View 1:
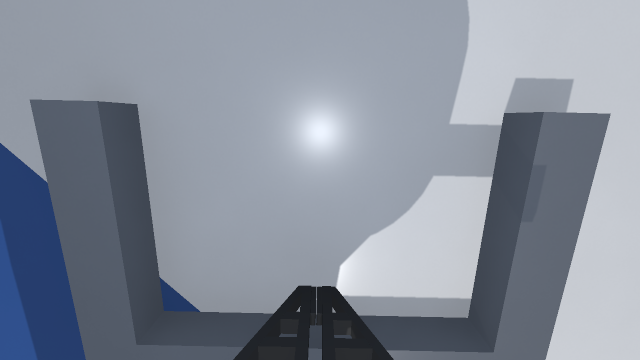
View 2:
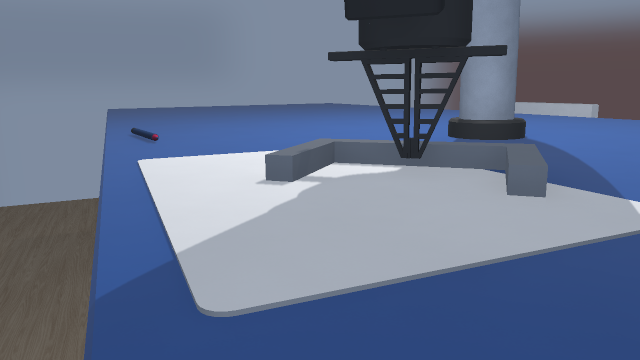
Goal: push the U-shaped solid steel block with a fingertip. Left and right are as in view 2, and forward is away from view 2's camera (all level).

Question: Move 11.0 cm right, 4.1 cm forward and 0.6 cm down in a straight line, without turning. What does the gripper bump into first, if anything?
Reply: The U-shaped solid steel block
